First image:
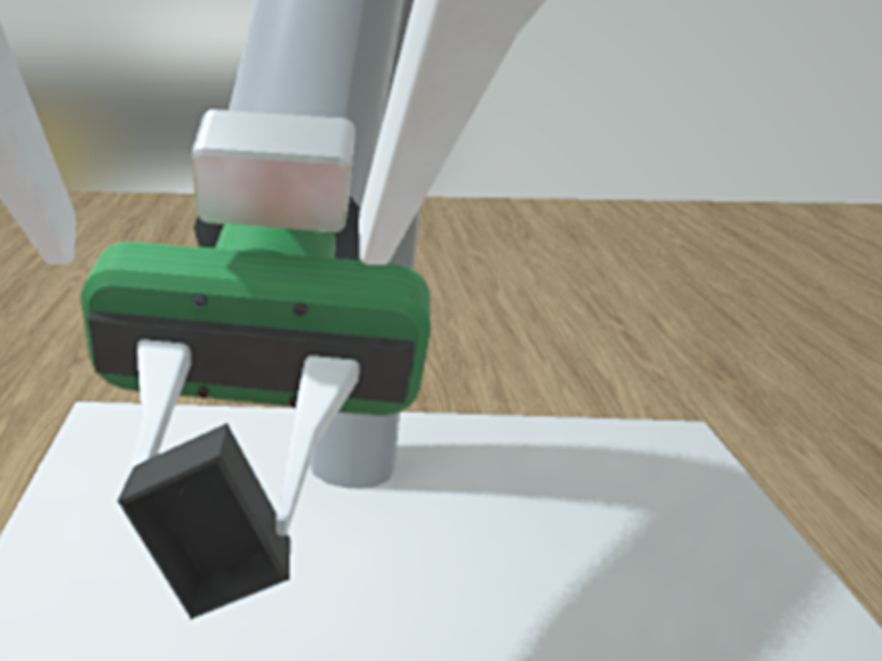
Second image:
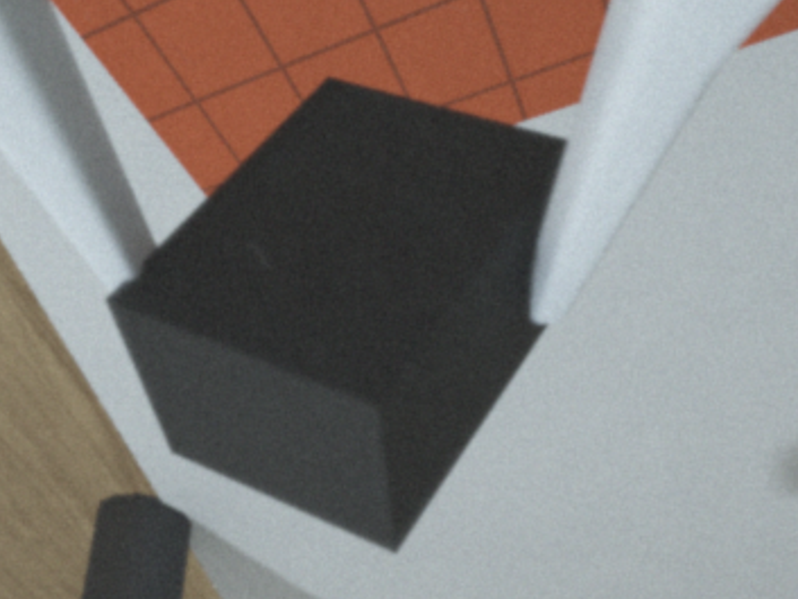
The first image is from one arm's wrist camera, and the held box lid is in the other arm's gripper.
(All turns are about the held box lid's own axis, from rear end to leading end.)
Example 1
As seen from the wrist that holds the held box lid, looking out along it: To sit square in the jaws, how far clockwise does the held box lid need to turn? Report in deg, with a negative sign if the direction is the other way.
-30.4
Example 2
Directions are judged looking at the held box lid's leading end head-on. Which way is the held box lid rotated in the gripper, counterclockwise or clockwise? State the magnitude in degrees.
30.4° counterclockwise
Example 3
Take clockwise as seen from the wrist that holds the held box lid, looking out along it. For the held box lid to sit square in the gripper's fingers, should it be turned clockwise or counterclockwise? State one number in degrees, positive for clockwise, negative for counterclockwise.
-30.4
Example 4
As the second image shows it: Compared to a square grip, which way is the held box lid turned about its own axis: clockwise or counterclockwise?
clockwise
